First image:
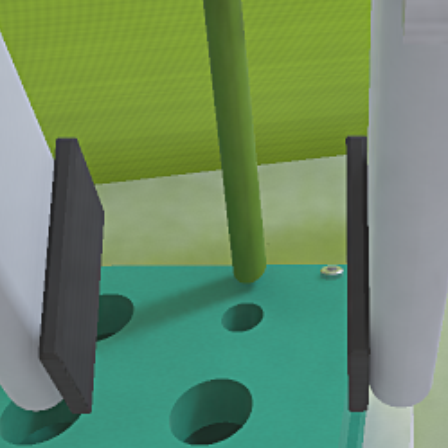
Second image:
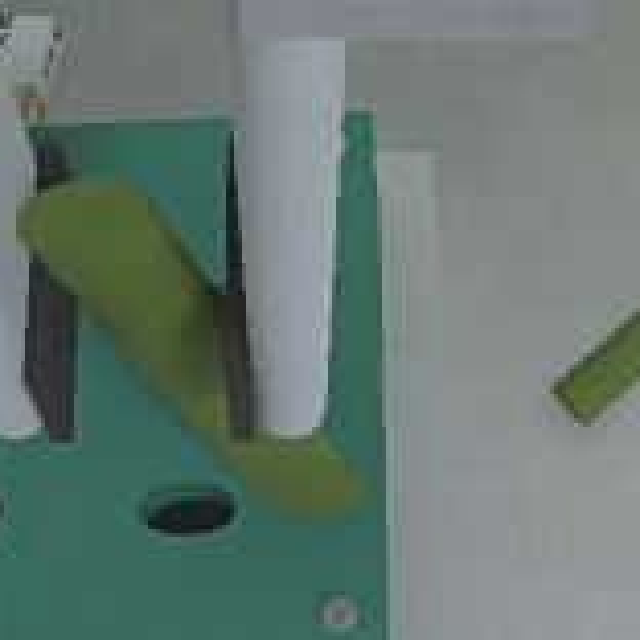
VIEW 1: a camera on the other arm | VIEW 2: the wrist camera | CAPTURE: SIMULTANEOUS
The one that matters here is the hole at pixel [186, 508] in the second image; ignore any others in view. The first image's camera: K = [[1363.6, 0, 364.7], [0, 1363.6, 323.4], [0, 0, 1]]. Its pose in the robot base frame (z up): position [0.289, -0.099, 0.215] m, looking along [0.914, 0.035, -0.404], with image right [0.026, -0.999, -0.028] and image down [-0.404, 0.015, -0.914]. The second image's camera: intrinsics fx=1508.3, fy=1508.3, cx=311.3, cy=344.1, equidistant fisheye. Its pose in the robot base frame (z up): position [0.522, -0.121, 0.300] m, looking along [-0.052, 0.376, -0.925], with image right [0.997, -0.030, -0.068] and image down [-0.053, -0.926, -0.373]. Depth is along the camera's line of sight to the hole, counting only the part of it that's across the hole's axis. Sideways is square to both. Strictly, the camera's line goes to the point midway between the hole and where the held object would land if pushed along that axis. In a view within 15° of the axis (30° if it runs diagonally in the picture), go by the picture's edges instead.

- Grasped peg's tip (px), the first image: (249, 266)
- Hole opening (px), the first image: (242, 317)
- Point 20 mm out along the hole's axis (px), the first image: (234, 203)
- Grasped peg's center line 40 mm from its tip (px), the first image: (227, 53)
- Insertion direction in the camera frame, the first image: [0.03, 0.91, 0.40]
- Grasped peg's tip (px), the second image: (316, 494)
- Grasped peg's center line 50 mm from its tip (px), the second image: (184, 339)
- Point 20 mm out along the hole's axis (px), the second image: (160, 459)
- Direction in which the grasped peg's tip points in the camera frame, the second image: [0.24, 0.37, 0.90]
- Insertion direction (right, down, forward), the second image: [0.07, 0.37, 0.93]
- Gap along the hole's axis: 3 mm
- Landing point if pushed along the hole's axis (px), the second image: (318, 500)
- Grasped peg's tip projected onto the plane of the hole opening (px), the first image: (250, 280)
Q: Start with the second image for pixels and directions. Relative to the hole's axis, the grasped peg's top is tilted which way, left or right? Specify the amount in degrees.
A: Left, 9°
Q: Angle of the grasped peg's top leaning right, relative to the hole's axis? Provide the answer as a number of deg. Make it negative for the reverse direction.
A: -9
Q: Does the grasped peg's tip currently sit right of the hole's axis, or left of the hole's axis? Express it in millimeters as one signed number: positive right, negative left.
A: 15
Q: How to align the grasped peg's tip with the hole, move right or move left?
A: Left
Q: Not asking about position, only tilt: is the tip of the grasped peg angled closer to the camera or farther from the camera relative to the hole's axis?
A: Closer
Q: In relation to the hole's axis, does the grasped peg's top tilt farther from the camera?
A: Yes
